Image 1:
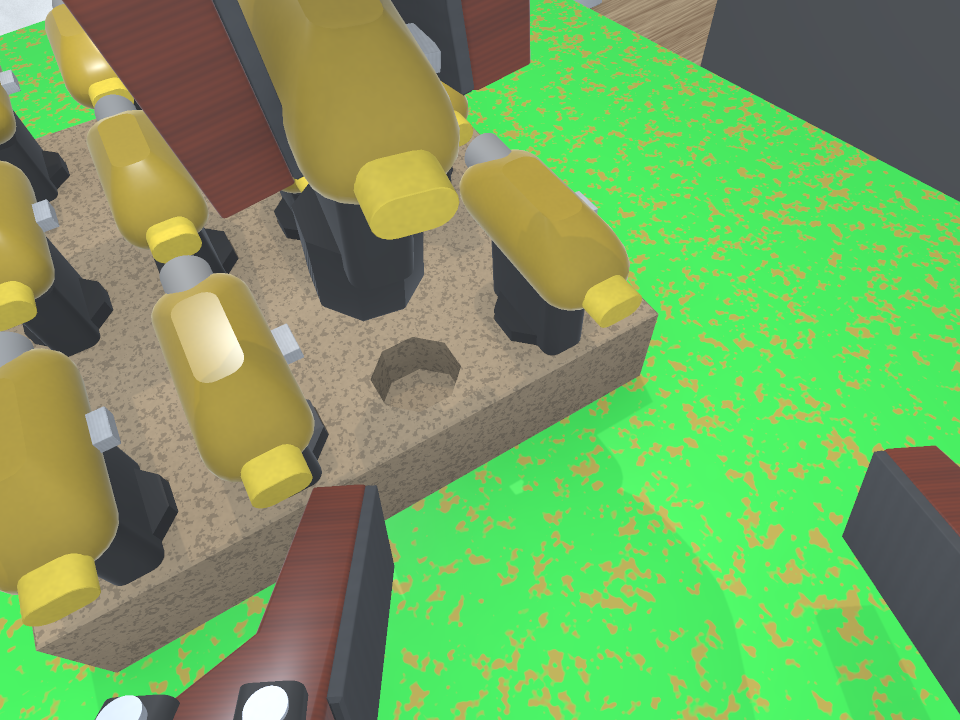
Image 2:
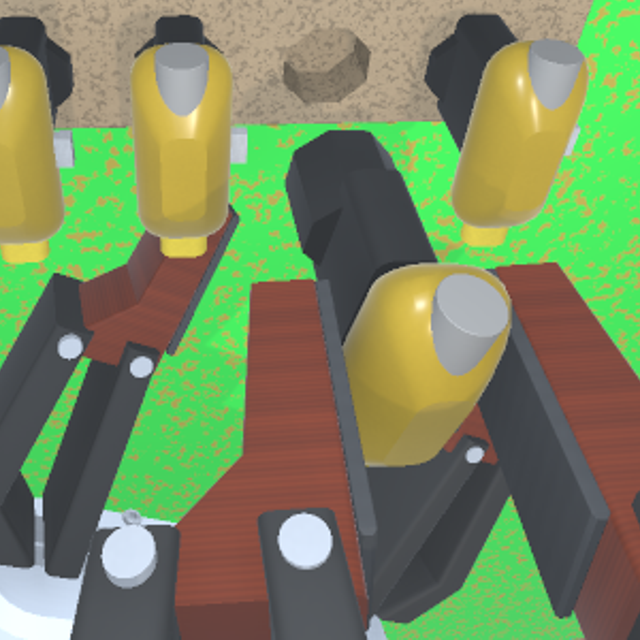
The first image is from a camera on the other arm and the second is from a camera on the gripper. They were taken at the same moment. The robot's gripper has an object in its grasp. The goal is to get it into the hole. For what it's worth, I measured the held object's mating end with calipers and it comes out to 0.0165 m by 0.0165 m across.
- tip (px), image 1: (367, 277)
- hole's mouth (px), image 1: (415, 372)
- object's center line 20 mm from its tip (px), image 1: (353, 181)
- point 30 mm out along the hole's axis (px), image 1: (390, 270)
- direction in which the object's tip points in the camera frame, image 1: [-0.08, 0.51, 0.86]
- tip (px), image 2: (335, 165)
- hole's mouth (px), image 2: (326, 67)
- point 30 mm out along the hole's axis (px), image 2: (358, 163)
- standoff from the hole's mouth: 0.0307 m
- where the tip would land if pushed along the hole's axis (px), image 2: (306, 66)
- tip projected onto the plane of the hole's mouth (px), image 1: (397, 380)
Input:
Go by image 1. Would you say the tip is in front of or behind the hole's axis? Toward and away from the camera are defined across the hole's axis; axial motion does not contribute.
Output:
in front
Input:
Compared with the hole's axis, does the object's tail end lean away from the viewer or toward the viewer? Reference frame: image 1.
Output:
toward
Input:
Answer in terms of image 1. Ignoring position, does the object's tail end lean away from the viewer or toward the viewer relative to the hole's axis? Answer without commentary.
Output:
toward
